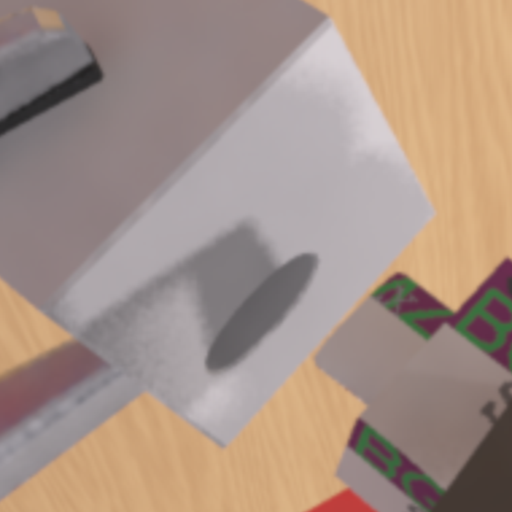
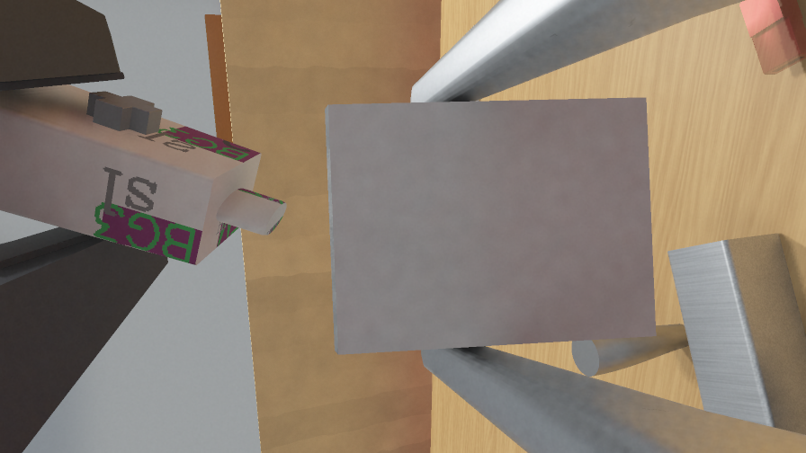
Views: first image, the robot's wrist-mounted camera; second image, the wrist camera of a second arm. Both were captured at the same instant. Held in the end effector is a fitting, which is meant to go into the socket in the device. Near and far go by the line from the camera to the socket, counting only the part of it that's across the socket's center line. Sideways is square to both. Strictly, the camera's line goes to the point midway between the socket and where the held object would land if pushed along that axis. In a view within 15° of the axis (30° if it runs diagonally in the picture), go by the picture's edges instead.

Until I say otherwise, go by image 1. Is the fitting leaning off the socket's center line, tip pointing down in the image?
No

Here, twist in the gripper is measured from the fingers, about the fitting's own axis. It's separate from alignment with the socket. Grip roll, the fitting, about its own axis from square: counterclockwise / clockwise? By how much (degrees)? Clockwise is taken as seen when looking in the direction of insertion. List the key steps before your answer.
Across its tip, its midline runs from (314, 356) to (397, 274)
Square in the fingers, that would run from (315, 356) to (397, 275)
So it's rolled about 1° counterclockwise
Answer: Counterclockwise, 1°

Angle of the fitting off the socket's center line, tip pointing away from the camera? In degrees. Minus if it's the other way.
-20

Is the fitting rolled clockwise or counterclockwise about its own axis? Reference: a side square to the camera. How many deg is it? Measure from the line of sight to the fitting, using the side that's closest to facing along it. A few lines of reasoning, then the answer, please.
Across its tip, its midline runs from (314, 356) to (397, 274)
Square to the camera, that would run from (315, 364) to (398, 264)
So it's rolled about 27° clockwise
Answer: Clockwise, 27°

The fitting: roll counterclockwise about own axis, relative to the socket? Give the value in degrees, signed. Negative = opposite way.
-19
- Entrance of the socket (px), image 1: (263, 312)
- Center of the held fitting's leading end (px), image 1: (357, 314)
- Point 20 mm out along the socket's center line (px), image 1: (414, 426)
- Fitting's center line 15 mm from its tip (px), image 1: (486, 415)
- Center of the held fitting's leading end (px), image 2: (276, 218)
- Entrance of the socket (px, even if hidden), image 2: (333, 197)
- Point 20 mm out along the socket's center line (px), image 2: (200, 202)
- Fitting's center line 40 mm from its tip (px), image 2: (32, 139)
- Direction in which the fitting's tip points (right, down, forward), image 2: [0.95, 0.31, 0.06]
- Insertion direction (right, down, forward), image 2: [1.00, -0.04, 0.07]
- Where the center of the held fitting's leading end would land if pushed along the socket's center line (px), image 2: (335, 216)
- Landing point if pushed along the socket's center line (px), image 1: (286, 263)

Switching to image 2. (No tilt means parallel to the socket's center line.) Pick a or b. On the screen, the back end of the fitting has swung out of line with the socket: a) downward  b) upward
b

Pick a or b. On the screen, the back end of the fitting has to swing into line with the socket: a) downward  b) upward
a
